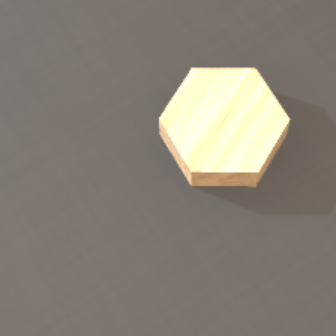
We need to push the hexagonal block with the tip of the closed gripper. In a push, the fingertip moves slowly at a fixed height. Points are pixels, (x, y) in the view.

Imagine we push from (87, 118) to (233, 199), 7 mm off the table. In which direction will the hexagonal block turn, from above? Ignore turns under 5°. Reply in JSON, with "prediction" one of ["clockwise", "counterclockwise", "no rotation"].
{"prediction": "counterclockwise"}
